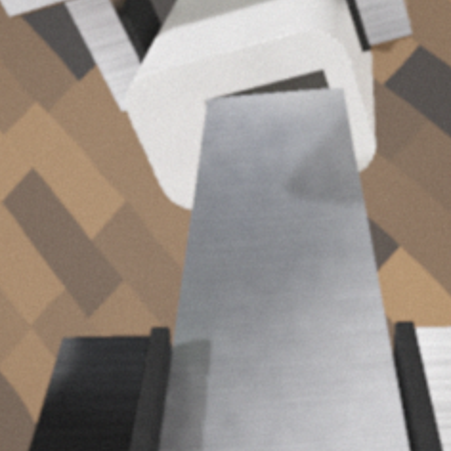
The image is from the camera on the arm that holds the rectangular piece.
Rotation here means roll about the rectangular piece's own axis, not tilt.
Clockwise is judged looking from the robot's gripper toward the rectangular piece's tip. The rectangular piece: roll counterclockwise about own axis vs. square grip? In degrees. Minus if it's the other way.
4

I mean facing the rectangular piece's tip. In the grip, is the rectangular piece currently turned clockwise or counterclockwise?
clockwise
